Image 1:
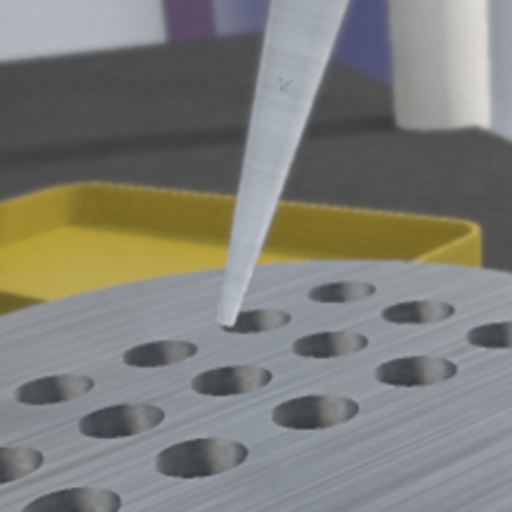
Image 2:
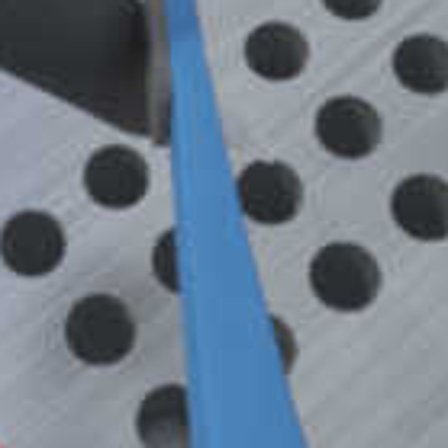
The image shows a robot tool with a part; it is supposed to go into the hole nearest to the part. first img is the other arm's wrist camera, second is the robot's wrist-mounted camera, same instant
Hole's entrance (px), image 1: (231, 380)
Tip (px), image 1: (225, 323)
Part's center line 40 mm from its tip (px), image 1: (304, 19)
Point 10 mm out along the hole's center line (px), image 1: (222, 312)
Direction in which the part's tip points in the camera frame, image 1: [-0.26, 0.92, 0.30]
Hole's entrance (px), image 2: (268, 191)
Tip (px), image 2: (269, 155)
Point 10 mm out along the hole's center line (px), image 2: (273, 175)
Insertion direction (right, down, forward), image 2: [0.08, 0.43, 0.90]
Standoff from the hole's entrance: 9.5 mm
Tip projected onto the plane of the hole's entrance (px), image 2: (265, 171)
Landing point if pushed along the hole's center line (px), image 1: (233, 388)

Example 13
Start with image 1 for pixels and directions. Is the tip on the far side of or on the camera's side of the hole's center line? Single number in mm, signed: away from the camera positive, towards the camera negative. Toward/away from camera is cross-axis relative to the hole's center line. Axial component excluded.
-3.5

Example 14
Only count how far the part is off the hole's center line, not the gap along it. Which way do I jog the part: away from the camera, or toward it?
away

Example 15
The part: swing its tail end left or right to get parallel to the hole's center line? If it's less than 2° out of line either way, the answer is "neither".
Left

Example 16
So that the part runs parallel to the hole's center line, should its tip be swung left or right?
Right

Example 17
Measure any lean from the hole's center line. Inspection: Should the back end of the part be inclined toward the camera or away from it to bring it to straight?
The back end should be inclined 5° toward the camera.

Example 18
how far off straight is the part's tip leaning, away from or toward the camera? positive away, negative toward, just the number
-5°
